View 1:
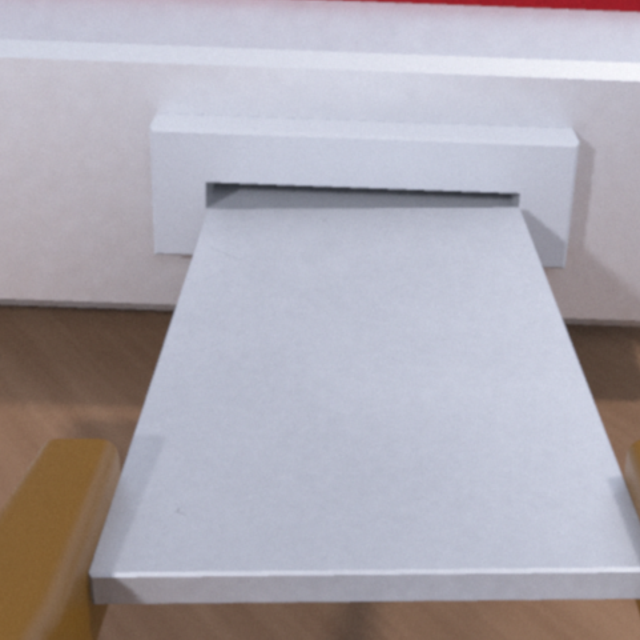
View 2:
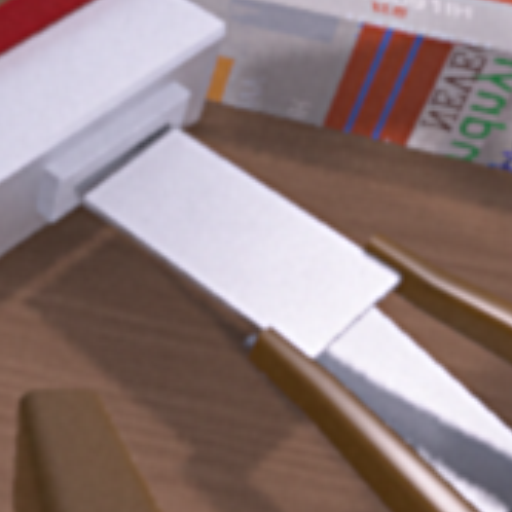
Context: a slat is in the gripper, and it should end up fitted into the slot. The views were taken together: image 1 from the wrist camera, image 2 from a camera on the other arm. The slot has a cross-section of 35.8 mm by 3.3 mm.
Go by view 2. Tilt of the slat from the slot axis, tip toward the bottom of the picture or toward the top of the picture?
down
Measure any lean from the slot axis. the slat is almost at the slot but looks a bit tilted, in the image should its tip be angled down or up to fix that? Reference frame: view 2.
its tip should be angled up.
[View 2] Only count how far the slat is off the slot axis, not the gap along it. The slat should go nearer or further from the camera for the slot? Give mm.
Nearer, 1 mm.
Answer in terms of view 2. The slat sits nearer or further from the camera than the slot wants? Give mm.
Further, 1 mm.
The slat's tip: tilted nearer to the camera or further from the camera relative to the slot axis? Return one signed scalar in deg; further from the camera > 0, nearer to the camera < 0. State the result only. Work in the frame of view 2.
+1
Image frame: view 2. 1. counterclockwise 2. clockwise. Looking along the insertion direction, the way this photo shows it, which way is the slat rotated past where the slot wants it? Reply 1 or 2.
1
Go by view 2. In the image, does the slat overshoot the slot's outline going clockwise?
No.
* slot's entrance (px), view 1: [362, 200]
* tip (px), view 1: [364, 217]
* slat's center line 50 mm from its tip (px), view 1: [370, 453]
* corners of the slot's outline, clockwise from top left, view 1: [205, 181], [520, 193], [517, 219], [205, 208]
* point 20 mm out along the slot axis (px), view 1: [361, 274]
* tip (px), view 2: [129, 164]
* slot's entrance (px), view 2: [123, 156]
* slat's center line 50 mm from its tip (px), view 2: [297, 280]
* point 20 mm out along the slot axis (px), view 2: [185, 203]
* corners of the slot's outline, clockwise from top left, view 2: [75, 185], [170, 120], [168, 129], [73, 194]
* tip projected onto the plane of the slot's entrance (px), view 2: [122, 159]
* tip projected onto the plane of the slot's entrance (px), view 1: [364, 210]
